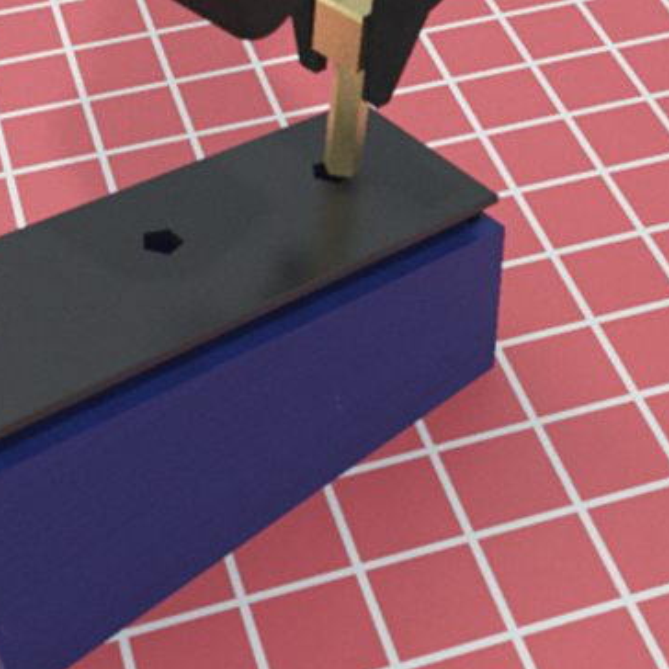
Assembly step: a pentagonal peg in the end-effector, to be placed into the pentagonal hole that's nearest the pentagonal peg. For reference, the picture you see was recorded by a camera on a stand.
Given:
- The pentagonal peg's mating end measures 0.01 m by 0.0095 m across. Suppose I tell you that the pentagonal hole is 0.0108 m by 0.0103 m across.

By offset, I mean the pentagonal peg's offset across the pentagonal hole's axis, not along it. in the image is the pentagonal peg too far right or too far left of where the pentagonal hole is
too far right
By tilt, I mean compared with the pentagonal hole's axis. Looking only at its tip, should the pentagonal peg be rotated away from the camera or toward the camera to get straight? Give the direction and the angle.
Toward the camera, 2°
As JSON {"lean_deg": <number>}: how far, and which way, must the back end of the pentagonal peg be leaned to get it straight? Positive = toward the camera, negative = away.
{"lean_deg": -2}
